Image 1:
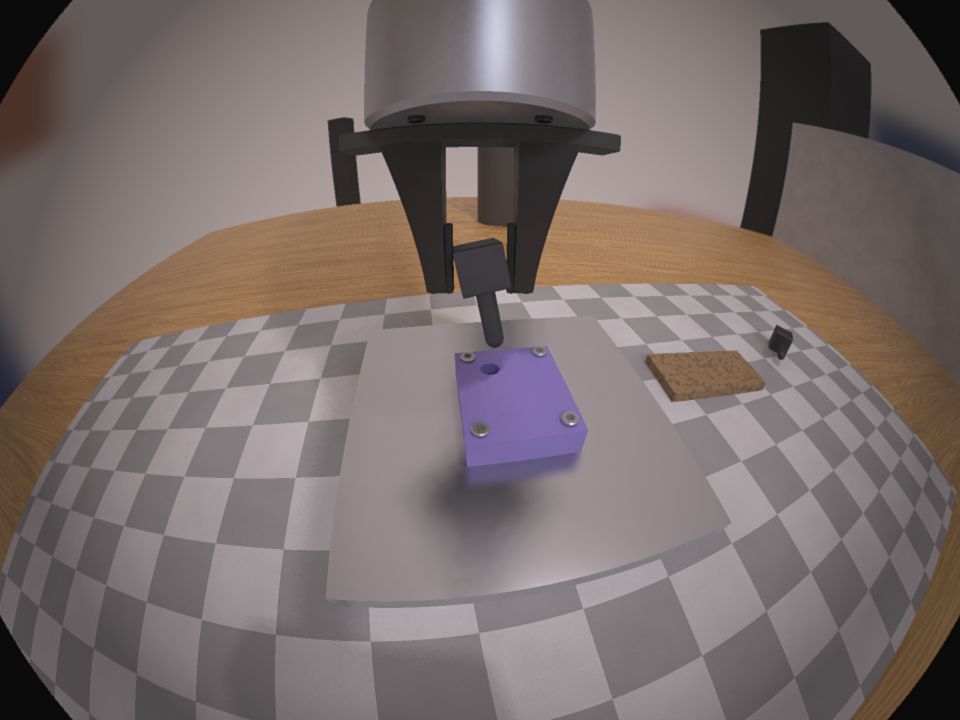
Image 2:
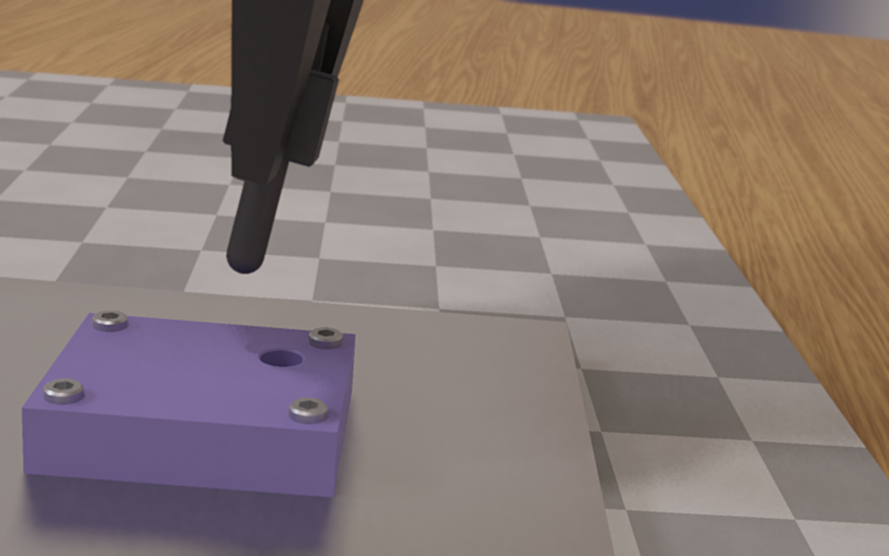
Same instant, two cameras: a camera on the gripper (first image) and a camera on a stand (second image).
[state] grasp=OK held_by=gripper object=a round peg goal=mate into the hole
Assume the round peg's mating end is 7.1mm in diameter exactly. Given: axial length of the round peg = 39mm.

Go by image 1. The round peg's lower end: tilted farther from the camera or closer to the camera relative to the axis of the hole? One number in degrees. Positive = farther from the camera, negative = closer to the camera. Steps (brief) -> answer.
If it were straight, the round peg would be seen about 56° from end-on
It's seen about 65° from end-on
Its top leans 65 - 56 = 9° farther from the camera, so its lower end points closer to the camera
Final answer: -9
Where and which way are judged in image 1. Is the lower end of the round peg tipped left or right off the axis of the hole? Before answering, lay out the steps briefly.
Lower end at (496,346)
30 mm back along its center line: (480,269)
If it were straight, that would be at (498,271)
The difference has a component of 18.4 px left
At about 2.98 px/mm, that's 18.4 / 2.98 = 6.2 mm
Its top leans asin(6.2 / 30) = 12° that way, so its lower end points right
Final answer: right
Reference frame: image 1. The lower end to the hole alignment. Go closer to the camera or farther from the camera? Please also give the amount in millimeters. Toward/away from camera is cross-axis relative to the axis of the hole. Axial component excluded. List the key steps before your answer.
Image 1: lower end at (496,346), hole at (490,368)
Image 2: lower end at (240,273), hole at (281,357)
Let g be the gap along the axis, d the offset away from image 1's camera, and s the offset to the right in image 1
s ≈ 2.2 mm
In image 1 it looks 8.1 mm out along the axis: 0.79 g + 0.62 d - 0.01 s = 8.1
In image 2 it looks -8.1 mm across the axis (right is positive): 0.96 d - 0.28 s = -8.1
Solving: g = 16.4 mm, d = -7.8 mm
Final answer: 7.8 mm farther
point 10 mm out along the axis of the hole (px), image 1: (490,348)
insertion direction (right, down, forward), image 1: [0.00, 0.80, 0.60]
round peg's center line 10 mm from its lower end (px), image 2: (254,220)
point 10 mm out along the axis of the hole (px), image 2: (283,307)
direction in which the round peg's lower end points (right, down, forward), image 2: [-0.27, 0.95, 0.16]
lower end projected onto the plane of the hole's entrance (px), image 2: (238,355)
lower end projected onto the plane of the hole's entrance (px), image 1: (495,380)
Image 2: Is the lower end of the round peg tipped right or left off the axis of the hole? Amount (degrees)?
12° left
